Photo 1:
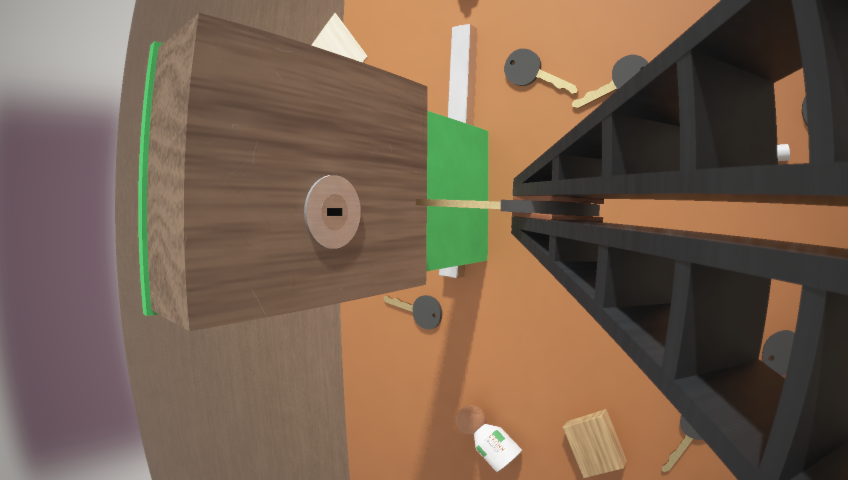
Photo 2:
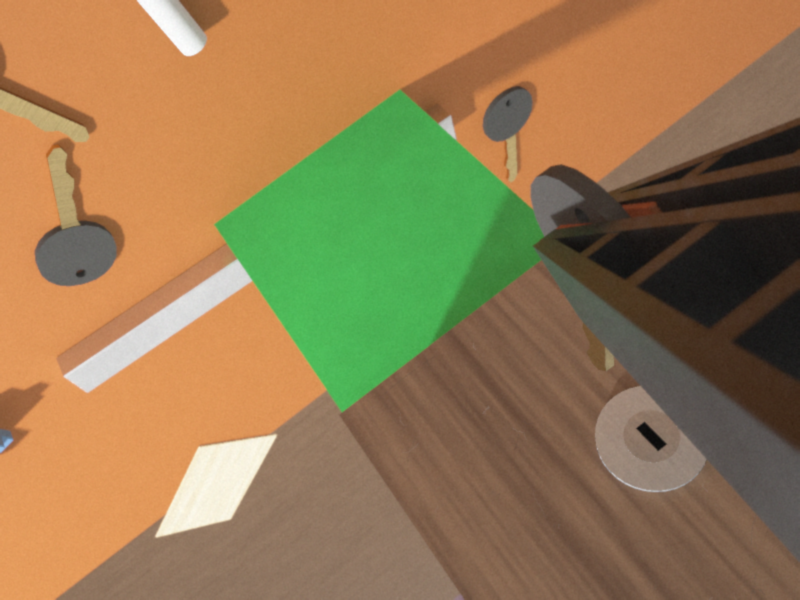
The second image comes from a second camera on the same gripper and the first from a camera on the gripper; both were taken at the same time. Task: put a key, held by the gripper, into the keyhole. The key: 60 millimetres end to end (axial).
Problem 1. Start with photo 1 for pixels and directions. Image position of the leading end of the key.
(417, 202)
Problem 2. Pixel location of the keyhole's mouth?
(334, 211)
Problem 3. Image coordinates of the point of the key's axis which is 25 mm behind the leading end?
(483, 204)
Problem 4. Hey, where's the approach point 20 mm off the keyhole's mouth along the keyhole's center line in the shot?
(376, 212)
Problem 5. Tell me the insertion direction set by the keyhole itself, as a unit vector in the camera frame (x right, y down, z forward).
[-0.80, -0.04, 0.59]
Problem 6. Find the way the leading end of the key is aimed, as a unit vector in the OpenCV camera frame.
[-0.81, -0.07, 0.59]
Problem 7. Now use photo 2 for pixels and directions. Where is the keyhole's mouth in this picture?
(651, 436)
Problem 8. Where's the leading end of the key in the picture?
(599, 363)
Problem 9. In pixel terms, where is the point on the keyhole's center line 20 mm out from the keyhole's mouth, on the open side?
(652, 406)
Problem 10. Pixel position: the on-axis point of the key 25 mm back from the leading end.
(596, 307)
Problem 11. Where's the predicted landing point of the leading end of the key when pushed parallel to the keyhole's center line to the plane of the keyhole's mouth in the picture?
(604, 407)
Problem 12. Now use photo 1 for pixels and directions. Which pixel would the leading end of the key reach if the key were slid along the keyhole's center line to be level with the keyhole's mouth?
(359, 202)
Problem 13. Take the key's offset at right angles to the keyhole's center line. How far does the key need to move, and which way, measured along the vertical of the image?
3 mm toward the bottom
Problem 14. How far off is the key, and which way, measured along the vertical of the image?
3 mm toward the top
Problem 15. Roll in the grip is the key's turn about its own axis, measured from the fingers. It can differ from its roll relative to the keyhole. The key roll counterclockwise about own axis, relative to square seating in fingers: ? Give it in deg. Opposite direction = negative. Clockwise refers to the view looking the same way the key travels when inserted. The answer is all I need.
0
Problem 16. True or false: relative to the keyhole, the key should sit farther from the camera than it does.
False
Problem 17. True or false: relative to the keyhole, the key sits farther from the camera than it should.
True
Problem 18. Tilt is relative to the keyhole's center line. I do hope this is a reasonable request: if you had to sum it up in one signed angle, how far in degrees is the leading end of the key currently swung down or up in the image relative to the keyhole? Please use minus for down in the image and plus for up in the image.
+2°
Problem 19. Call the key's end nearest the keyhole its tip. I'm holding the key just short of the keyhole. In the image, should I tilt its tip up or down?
Down
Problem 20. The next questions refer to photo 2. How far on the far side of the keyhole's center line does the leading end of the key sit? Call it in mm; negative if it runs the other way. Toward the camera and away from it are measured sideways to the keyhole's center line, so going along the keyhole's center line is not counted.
7
